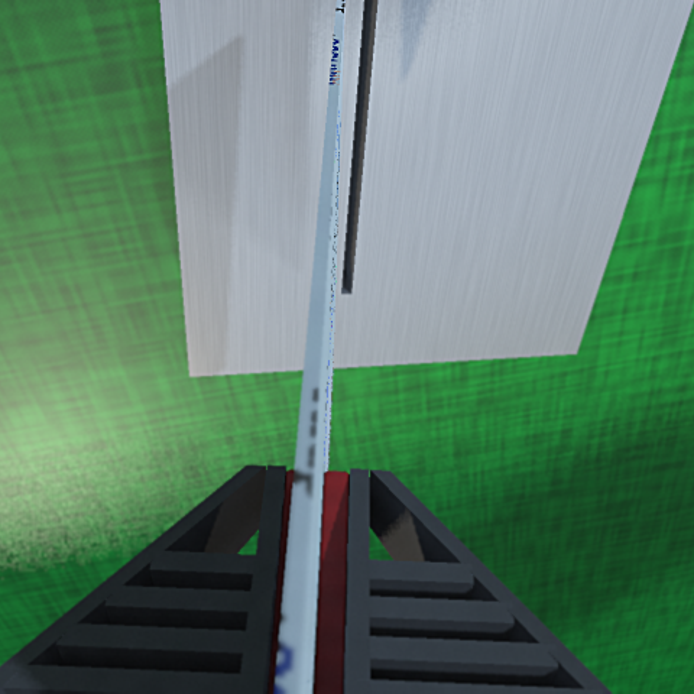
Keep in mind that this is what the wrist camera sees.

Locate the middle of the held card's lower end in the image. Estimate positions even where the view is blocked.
(335, 206)
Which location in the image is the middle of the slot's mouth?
(358, 147)
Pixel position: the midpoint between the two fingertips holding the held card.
(317, 494)
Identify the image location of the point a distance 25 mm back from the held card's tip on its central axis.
(328, 321)
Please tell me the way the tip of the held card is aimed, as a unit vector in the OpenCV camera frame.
[0.03, -0.61, 0.79]
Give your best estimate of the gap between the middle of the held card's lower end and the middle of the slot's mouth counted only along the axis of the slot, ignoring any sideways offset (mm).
15.4
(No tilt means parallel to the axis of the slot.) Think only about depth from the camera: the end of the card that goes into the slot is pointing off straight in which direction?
Away from the camera
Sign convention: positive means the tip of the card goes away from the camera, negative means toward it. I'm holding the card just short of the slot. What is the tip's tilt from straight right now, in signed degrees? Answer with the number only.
8.4
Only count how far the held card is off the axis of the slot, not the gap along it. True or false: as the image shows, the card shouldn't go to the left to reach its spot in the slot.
True
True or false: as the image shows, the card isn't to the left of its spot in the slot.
False
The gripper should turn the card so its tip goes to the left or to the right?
So the tip goes to the left.
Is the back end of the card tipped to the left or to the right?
left
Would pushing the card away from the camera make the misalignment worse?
No
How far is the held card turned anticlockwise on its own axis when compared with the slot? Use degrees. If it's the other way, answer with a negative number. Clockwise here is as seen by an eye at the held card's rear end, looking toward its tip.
1.3
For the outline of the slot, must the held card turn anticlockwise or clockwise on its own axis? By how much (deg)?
1.3 degrees clockwise
